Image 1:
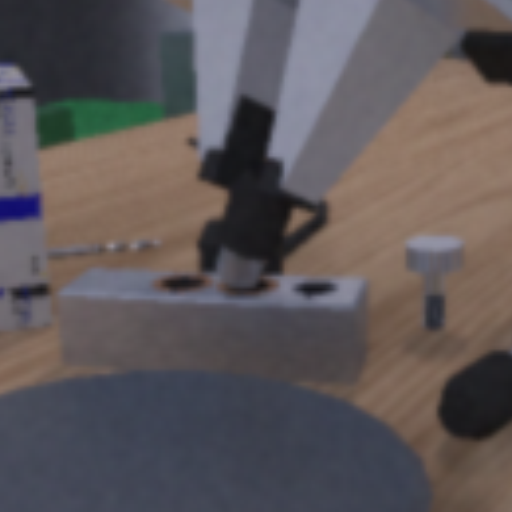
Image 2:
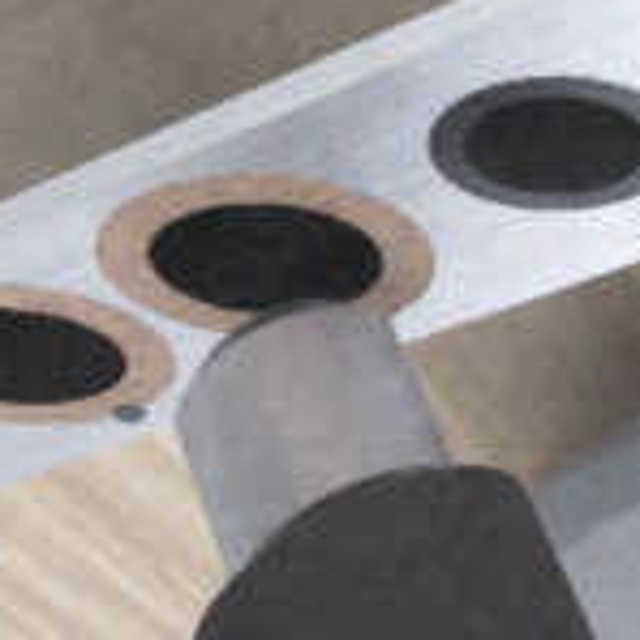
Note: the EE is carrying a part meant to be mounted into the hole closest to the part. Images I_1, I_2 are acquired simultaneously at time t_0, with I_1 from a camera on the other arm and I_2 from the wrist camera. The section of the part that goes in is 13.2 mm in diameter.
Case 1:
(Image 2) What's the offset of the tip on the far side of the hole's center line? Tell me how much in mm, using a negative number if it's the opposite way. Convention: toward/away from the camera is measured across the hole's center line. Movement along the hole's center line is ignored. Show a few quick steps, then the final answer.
Image 2: tip at [275, 351], hole at [266, 260]
Image 1: tip at [235, 279], hole at [248, 285]
Let g be the gap along the axis, d the offset away from image 2's camera, and s the offset to the right in image 2
s ≈ 1.0 mm
In image 2 it looks 4.9 mm out along the axis: 0.89 g + 0.46 d = 4.9
In image 1 it looks -3.7 mm across the axis (right is positive): -0.87 d + 0.5 s = -3.7
Solving: g = 3.0 mm, d = 4.8 mm
So: 4.8

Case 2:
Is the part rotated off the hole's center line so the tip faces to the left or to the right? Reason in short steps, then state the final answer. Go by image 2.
Tip at [275, 351]
10 mm back along its center line: [338, 508]
If it were straight, that would be at [258, 531]
The difference has a component of 77.3 px to the right
At about 18.74 px/mm, that's 77.3 / 18.74 = 4.1 mm
Its rear end leans asin(4.1 / 10) = 24° that way, so its tip points to the left
So: left

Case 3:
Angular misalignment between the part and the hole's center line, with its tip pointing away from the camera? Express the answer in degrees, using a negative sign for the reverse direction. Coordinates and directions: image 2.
7
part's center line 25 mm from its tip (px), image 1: [258, 209]
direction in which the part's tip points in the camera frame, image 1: [-0.21, 0.84, 0.50]
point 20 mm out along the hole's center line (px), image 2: [227, 637]
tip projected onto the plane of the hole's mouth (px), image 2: [280, 301]
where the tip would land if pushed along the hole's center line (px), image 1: [235, 289]
